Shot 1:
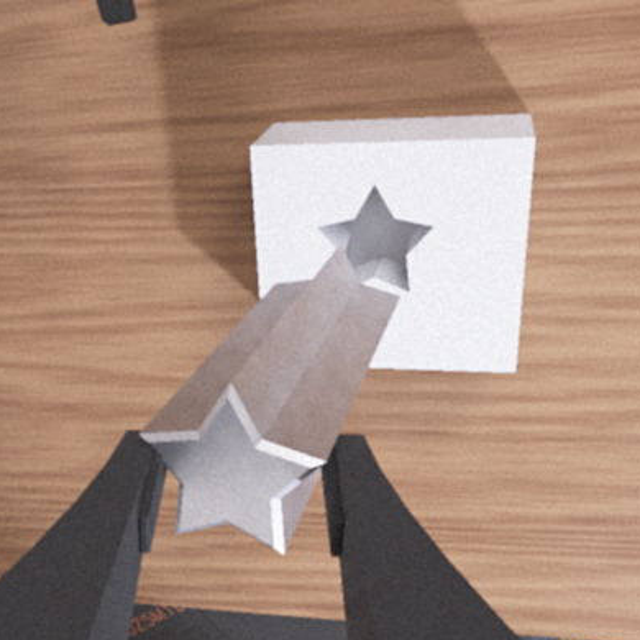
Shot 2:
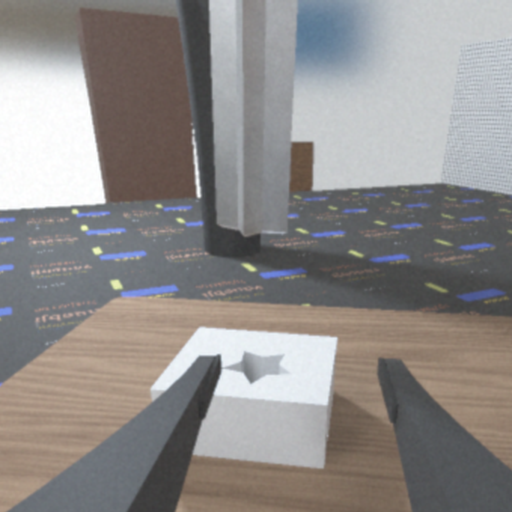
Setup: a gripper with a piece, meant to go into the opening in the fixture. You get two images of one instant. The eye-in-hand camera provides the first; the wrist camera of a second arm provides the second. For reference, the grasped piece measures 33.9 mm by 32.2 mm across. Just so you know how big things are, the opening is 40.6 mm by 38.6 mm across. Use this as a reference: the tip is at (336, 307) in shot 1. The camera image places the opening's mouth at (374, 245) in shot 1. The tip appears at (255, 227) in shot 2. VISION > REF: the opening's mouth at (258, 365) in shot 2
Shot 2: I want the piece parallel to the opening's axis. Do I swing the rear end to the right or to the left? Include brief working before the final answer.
Tip at (255, 227)
50 mm back along its center line: (256, 108)
If it were straight, that would be at (252, 107)
The difference has a component of 3.6 px to the right
At about 2.38 px/mm, that's 3.6 / 2.38 = 1.5 mm
Its rear end leans asin(1.5 / 50) = 2° that way, so its tip points to the left
Answer: Left
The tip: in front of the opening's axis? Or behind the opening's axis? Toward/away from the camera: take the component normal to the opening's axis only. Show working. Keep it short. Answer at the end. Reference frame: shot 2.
Shot 2: tip at (255, 227), opening at (258, 365)
Shot 1: tip at (336, 307), opening at (374, 245)
Let g be the gap along the axis, d the offset away from shot 2's camera, and s the offset to the right in shot 2
s ≈ -0.4 mm
In shot 2 it looks 65.6 mm out along the axis: 0.88 g + 0.47 d = 65.6
In shot 1 it looks 18.5 mm out along the axis: 0.32 g + 0.81 d + 0.5 s = 18.5
Solving: g = 78.9 mm, d = -8.1 mm
Answer: In front
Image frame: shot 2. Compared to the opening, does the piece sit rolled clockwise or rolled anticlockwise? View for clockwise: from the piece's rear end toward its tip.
Clockwise
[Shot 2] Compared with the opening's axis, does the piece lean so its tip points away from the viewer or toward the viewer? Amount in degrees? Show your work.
If it were straight, the piece would be seen about 78° from end-on
It's seen about 74° from end-on
Its rear end leans 78 - 74 = 4° toward the viewer, so its tip points away from the viewer
Answer: Away, 4 degrees
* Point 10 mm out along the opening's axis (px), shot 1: (371, 254)
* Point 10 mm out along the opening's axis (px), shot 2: (258, 349)
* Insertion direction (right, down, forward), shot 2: [-0.01, 0.88, 0.47]
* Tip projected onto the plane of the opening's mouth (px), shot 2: (258, 372)
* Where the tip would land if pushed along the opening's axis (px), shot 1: (370, 223)
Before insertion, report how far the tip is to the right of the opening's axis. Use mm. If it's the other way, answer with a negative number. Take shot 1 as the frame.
-3.9
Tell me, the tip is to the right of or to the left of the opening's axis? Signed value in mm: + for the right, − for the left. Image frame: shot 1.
-3.9
